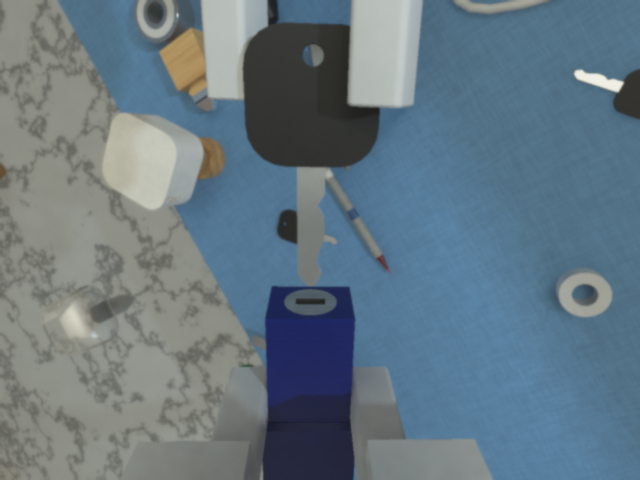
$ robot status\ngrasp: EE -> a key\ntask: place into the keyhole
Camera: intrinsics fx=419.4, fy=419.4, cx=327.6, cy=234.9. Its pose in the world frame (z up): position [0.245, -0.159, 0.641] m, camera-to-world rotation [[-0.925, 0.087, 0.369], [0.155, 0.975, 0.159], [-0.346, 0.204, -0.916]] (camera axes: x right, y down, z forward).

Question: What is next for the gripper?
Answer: It's lined up and straight, so guide it straight in.
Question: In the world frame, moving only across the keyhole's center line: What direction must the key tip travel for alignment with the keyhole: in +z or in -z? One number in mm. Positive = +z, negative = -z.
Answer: 0.1
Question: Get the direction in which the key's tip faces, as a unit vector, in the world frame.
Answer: [0.23, 0.97, -0.11]
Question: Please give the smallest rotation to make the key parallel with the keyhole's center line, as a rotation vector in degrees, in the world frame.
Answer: [0, 0, 0]
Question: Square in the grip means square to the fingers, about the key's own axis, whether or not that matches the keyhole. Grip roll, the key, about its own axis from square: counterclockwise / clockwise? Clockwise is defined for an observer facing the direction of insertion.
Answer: counterclockwise
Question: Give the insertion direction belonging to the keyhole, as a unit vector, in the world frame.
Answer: [0.23, 0.97, -0.11]
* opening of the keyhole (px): (310, 301)
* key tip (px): (311, 284)
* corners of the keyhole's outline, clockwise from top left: (295, 298), (325, 298), (325, 304), (295, 304)
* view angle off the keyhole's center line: 61 degrees
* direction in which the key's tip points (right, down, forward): [-0.02, 0.94, 0.34]
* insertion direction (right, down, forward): [-0.02, 0.94, 0.34]
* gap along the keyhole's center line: 4.4 mm
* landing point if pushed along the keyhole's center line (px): (310, 301)
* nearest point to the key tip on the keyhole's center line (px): (310, 284)
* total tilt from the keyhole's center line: 0 degrees
